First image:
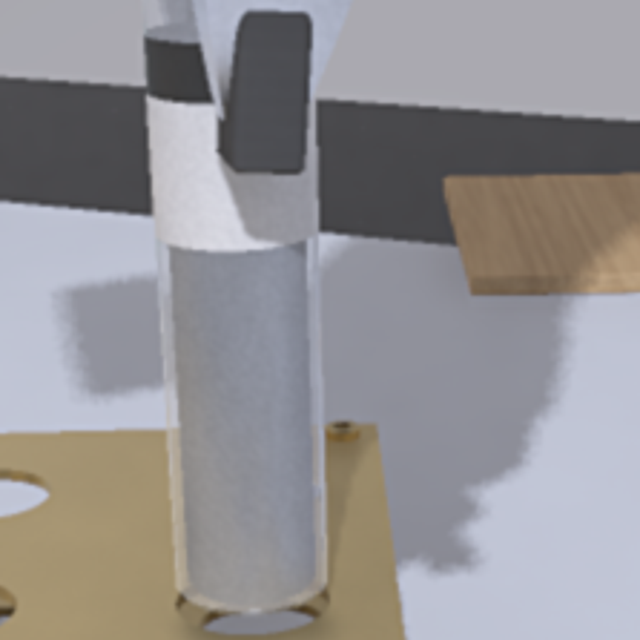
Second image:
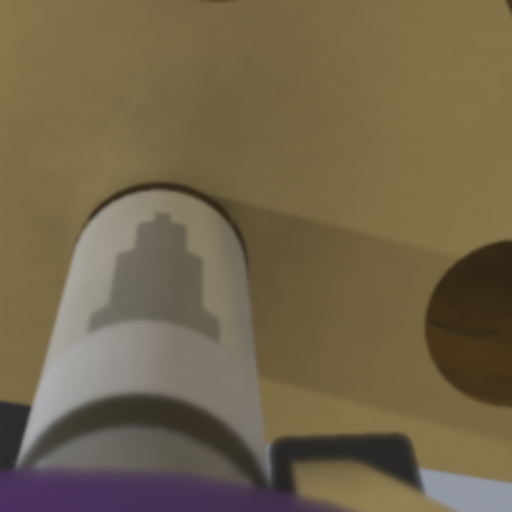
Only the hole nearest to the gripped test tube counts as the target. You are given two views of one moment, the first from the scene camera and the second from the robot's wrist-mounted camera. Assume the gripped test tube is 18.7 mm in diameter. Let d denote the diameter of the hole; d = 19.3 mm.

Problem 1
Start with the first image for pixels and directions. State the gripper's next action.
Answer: It's lined up and straight, so slide it straight in.
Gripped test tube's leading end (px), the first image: (252, 587)
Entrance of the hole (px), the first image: (253, 600)
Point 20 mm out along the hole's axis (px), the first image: (246, 450)
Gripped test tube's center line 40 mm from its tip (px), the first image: (238, 273)
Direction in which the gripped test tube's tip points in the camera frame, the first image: [0.01, 0.92, 0.39]
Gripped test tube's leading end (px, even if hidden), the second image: (158, 272)
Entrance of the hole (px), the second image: (160, 267)
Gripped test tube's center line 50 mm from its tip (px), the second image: (144, 454)
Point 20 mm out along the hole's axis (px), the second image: (153, 325)
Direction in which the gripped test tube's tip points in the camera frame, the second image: [0.05, -0.27, 0.96]
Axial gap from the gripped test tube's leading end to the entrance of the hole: 1.9 mm
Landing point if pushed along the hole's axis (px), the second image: (159, 267)
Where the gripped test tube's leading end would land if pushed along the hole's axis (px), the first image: (253, 601)
